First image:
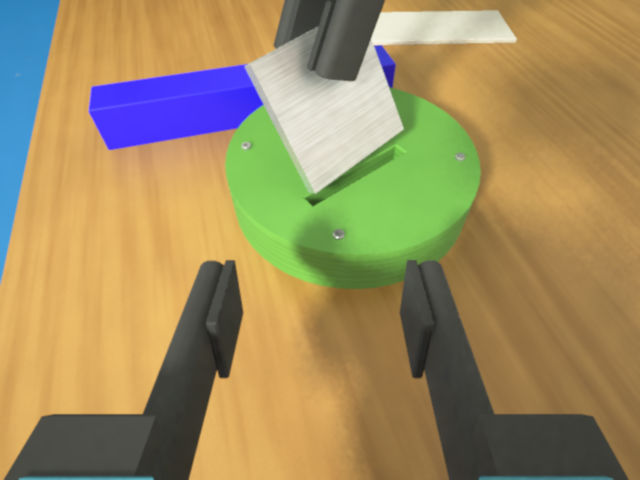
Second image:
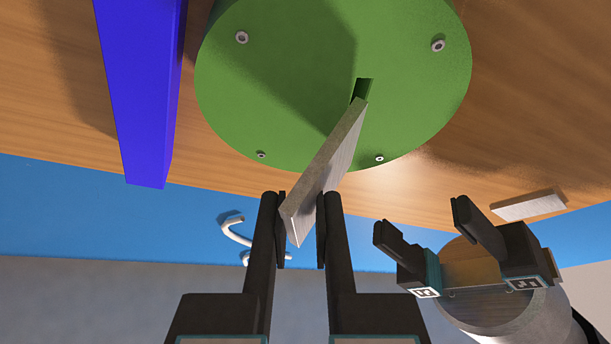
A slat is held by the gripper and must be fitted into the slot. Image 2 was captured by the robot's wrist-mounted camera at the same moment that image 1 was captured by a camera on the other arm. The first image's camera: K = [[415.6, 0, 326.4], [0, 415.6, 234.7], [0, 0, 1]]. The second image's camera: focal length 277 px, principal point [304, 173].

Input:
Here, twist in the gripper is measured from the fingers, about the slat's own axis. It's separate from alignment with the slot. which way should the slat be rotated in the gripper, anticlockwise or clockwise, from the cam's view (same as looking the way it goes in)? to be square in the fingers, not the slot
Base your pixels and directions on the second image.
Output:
clockwise
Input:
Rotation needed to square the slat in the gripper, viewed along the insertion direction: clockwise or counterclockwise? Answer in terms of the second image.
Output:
Clockwise
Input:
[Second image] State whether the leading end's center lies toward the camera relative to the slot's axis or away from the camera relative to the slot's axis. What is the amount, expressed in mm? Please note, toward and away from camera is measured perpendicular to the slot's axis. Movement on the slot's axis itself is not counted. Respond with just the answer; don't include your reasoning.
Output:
0 mm
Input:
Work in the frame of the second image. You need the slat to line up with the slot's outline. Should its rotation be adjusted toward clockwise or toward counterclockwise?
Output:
It should be adjusted toward clockwise.
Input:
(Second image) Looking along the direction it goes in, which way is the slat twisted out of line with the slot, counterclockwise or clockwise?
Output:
It's twisted 3° counterclockwise out of line.
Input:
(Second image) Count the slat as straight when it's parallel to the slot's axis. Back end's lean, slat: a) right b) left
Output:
b
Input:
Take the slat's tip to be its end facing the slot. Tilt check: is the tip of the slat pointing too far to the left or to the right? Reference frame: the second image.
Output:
right
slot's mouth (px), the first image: [357, 173]
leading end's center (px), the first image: [358, 159]
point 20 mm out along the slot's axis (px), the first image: [360, 131]
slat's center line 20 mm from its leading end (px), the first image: [337, 111]
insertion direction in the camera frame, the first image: [0.00, 0.62, 0.78]
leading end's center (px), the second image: [353, 136]
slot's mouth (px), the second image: [351, 123]
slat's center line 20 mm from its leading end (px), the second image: [329, 173]
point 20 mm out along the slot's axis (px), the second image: [355, 162]
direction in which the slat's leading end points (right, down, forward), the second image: [0.53, -0.77, 0.35]
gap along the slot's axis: 7 mm
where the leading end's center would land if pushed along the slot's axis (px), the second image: [351, 123]
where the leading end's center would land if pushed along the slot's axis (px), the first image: [357, 173]
